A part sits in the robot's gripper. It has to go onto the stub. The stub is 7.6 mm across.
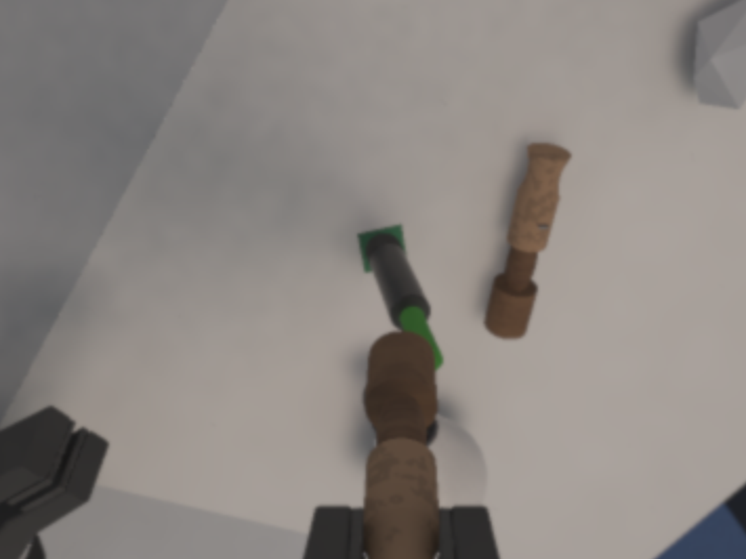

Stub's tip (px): (432, 365)
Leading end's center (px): (401, 357)
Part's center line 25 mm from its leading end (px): (401, 417)
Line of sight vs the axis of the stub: 37 degrees
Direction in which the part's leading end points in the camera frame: [0.00, -0.49, 0.87]
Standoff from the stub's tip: 2.4 mm
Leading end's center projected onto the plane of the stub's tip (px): (399, 353)
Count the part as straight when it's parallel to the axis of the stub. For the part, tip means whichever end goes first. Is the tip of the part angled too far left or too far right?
Too far right
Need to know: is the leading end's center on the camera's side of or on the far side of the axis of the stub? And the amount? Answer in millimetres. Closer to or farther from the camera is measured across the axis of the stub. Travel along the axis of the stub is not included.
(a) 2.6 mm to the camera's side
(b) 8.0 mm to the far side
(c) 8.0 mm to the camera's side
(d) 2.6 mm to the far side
c
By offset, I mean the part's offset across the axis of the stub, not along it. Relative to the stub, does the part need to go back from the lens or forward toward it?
Back from the lens, 8.0 mm.
